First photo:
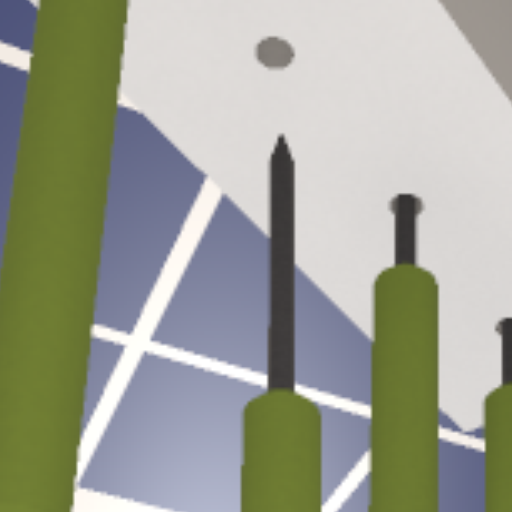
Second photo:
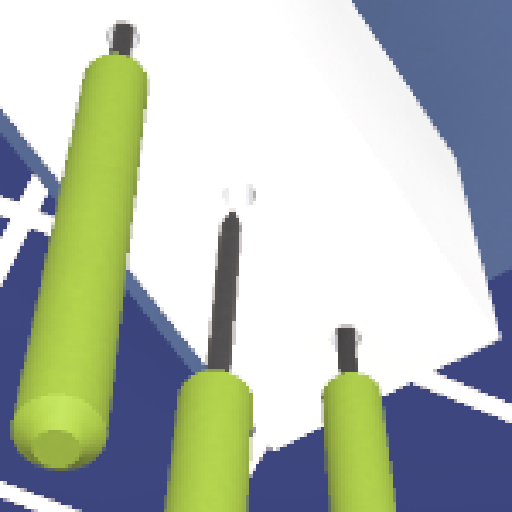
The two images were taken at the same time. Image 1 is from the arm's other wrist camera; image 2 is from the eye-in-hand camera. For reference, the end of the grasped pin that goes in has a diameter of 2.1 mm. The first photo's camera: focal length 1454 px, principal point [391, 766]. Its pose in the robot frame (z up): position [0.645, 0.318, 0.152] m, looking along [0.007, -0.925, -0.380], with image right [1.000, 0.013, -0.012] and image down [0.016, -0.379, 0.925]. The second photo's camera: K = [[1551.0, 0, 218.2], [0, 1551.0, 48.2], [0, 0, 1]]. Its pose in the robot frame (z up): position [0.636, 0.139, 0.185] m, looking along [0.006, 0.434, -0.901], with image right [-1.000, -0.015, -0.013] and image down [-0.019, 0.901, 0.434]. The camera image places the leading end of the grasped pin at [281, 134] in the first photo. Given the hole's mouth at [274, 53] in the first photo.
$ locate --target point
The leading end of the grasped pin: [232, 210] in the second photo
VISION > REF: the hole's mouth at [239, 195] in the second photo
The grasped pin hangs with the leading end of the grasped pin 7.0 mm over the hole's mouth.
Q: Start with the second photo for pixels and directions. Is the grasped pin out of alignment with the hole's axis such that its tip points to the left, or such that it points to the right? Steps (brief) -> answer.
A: Tip at [232, 210]
30 mm back along its center line: [215, 402]
If it were straight, that would be at [230, 402]
The difference has a component of 14.8 px to the left
At about 12.09 px/mm, that's 14.8 / 12.09 = 1.2 mm
Its back end leans asin(1.2 / 30) = 2° that way, so its tip points to the right
Final answer: right
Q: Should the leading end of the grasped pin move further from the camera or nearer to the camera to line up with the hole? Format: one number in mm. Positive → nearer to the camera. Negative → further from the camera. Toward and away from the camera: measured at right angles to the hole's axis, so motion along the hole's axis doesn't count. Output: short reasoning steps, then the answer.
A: The second photo: tip at [232, 210], hole at [239, 195]
The first photo: tip at [281, 134], hole at [274, 53]
Let g be the gap along the axis, d the offset away from the second photo's camera, and s the offset to the right in the second photo
s ≈ -0.7 mm
In the second photo it looks 1.6 mm out along the axis: 0.52 g + 0.86 d = 1.6
In the first photo it looks 6.3 mm out along the axis: 0.67 g - 0.74 d + 0.09 s = 6.3
Solving: g = 6.9 mm, d = -2.3 mm
Final answer: -2.3
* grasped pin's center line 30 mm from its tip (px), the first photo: [281, 419]
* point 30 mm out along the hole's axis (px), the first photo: [258, 329]
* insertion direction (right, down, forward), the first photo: [0.01, -0.93, 0.38]
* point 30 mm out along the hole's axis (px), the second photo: [239, 373]
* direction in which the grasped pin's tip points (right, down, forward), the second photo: [0.05, -0.44, 0.90]
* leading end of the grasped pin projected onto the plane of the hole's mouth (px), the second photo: [232, 175]
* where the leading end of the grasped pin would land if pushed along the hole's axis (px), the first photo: [284, 75]
